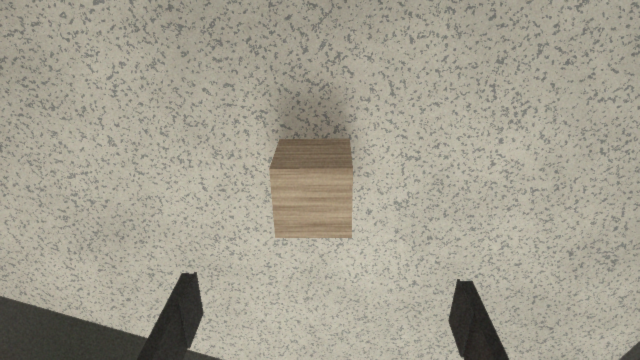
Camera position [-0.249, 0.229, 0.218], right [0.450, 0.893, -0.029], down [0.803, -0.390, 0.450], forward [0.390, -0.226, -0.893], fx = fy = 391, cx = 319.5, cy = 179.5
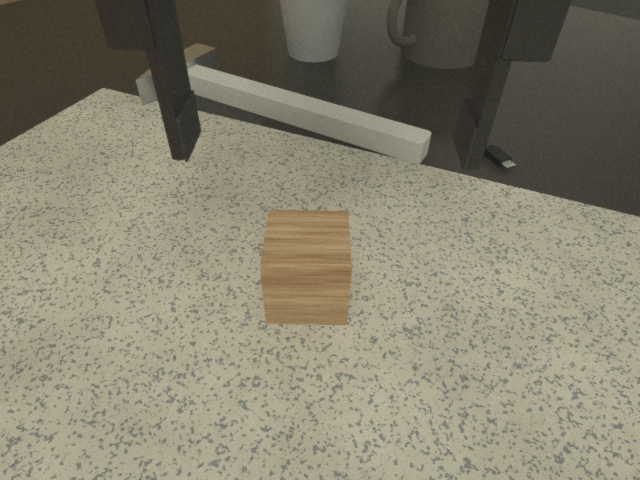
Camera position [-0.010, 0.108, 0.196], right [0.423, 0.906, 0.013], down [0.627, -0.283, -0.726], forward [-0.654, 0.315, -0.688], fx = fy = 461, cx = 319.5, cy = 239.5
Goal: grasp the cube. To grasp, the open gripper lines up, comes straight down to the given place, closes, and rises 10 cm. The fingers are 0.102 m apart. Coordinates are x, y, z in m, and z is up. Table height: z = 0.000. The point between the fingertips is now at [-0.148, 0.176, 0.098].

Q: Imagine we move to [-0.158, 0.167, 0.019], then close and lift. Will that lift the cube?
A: Yes
